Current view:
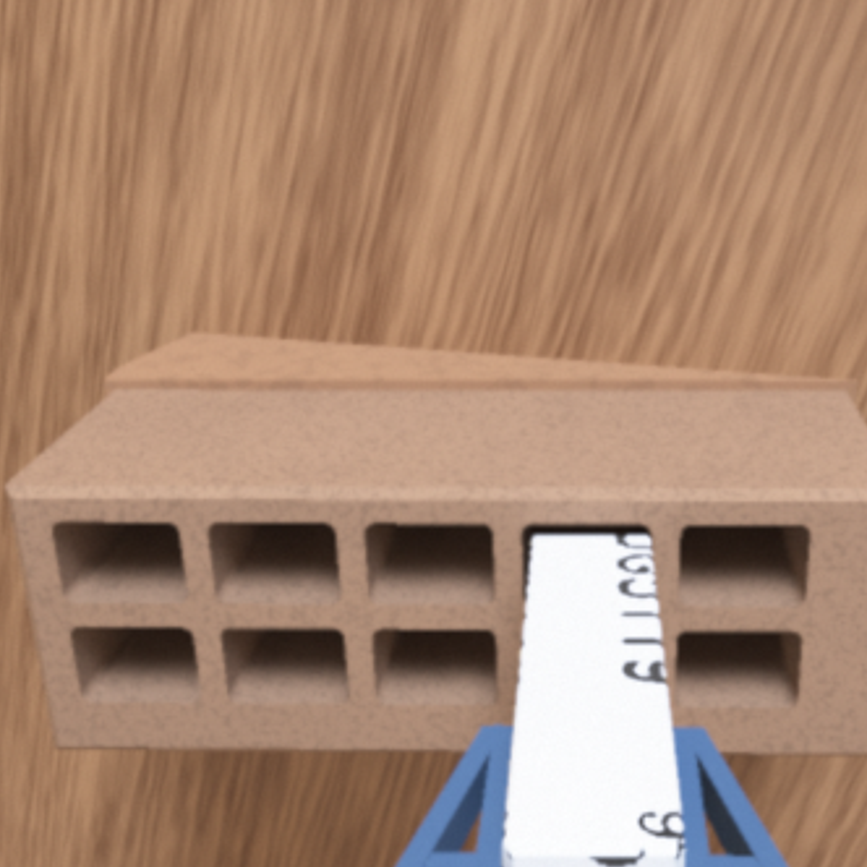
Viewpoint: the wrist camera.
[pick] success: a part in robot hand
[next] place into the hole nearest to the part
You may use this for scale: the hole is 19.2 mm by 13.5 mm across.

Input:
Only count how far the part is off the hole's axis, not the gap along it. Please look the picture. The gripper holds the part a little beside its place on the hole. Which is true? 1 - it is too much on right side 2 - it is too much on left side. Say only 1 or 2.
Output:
1
